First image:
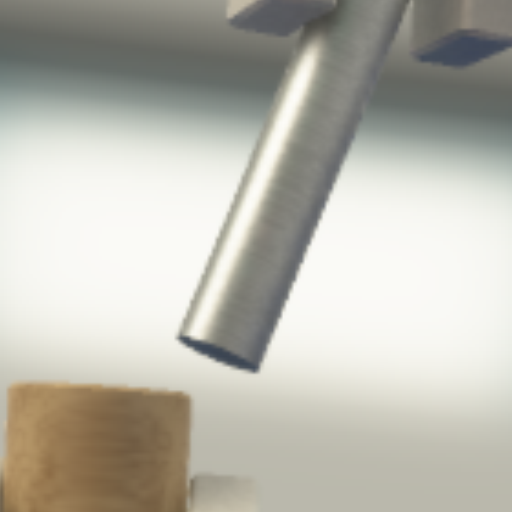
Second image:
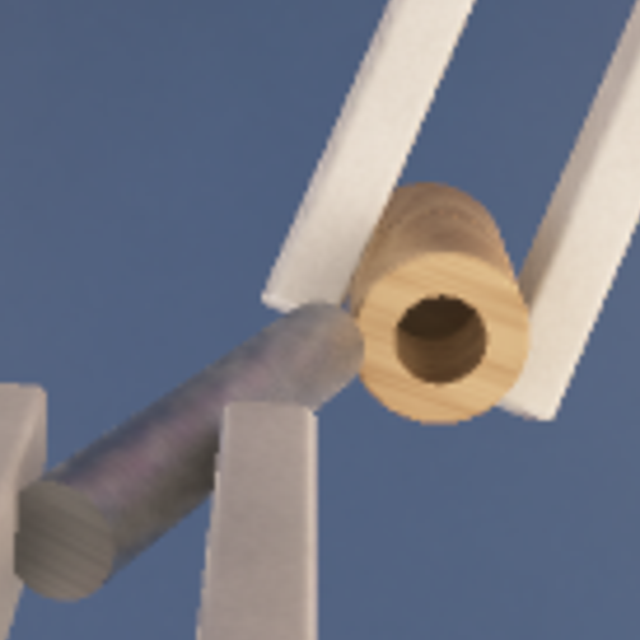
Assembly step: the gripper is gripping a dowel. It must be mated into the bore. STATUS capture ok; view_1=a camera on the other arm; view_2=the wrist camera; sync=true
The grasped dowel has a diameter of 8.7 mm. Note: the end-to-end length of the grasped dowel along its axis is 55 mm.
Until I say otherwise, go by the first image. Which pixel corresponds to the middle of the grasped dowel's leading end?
[217, 354]
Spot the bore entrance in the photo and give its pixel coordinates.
[101, 388]
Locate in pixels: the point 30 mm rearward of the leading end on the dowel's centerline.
[332, 73]
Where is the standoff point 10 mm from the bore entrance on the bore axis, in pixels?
[106, 281]
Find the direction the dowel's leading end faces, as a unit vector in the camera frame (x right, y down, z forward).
[-0.37, 0.93, -0.06]
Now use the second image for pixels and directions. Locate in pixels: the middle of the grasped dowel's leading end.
[320, 346]
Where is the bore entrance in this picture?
[440, 340]
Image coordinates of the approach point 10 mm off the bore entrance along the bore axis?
[447, 373]
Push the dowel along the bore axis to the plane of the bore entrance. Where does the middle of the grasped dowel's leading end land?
[320, 333]
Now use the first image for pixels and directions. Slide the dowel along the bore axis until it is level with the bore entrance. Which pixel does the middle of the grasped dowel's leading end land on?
[215, 397]
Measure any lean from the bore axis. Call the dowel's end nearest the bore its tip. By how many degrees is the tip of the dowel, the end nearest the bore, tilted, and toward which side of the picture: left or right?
19° to the left
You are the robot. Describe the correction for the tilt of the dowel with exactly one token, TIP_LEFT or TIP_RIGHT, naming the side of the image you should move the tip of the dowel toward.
TIP_RIGHT
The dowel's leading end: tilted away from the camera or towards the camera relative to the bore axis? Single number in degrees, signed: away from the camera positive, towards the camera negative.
-5
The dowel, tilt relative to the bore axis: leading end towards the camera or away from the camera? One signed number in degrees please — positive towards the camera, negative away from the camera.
5
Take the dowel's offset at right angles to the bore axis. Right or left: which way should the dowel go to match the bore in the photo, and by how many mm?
Left, 11 mm
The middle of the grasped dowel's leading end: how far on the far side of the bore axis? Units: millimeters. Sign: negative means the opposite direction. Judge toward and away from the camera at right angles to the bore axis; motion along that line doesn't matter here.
4
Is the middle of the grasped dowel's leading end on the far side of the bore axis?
Yes
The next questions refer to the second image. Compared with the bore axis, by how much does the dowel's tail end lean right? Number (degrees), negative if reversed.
-19
